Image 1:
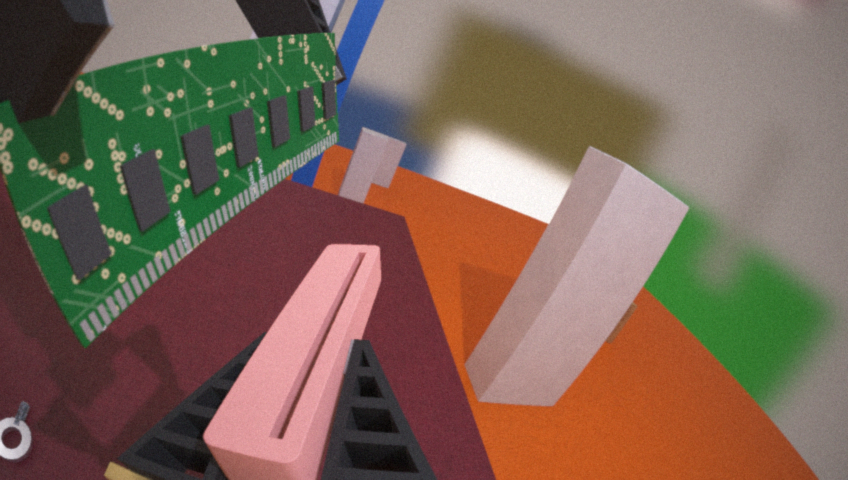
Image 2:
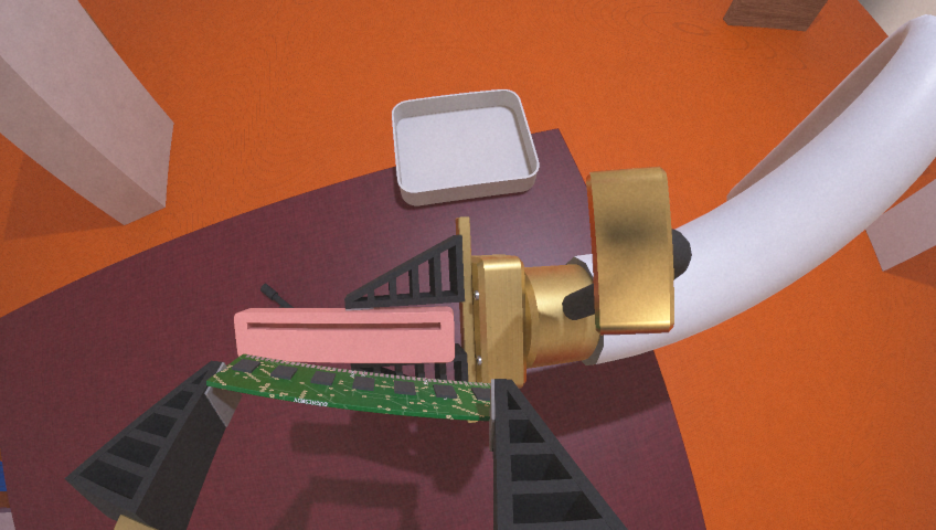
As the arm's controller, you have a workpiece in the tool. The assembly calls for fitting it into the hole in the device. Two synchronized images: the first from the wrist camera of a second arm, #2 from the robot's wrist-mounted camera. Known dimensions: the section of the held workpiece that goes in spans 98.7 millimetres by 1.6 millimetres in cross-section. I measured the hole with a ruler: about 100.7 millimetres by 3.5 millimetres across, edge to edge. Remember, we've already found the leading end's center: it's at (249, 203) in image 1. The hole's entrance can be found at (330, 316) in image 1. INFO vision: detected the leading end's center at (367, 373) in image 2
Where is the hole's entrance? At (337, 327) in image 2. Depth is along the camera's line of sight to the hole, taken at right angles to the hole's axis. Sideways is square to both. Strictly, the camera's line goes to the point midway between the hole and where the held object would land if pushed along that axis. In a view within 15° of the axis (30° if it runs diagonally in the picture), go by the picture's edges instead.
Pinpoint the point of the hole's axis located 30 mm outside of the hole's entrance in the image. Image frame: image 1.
(320, 230)

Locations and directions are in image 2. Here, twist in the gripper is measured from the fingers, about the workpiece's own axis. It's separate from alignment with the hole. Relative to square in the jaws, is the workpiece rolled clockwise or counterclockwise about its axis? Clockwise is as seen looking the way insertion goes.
Clockwise

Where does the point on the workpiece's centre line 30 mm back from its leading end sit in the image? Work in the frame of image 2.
(363, 401)

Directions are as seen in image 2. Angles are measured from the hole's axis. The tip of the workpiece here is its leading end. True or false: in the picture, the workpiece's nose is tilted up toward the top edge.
False

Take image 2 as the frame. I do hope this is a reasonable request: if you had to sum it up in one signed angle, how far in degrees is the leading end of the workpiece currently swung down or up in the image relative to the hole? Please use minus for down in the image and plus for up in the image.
-2°

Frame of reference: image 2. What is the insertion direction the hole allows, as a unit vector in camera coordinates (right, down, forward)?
[-0.05, -0.06, 1.00]

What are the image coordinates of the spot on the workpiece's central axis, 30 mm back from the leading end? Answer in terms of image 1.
(229, 72)

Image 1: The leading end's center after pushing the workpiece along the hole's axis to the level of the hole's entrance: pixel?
(281, 359)

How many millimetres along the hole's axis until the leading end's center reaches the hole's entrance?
46 mm

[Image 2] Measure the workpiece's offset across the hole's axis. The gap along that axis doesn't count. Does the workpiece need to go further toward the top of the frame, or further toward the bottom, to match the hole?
Further toward the top

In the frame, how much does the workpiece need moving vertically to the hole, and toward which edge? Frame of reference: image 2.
8 mm, toward the top edge

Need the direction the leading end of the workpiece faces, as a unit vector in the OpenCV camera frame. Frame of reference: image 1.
[-0.02, 0.86, 0.52]

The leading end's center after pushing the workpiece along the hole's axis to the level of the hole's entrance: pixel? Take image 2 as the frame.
(385, 344)

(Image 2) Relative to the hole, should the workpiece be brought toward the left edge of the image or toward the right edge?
It should be brought toward the left edge.

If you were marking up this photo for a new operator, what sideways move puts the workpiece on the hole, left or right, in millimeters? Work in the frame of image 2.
Left, 23 mm

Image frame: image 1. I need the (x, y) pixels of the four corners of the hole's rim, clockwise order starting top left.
(358, 252), (365, 253), (283, 436), (269, 433)

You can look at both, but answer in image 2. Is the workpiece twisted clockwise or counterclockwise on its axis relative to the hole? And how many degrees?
Clockwise, 9°

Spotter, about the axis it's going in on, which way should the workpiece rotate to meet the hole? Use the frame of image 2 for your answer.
Counterclockwise

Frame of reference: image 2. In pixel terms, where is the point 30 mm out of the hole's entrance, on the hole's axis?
(319, 342)
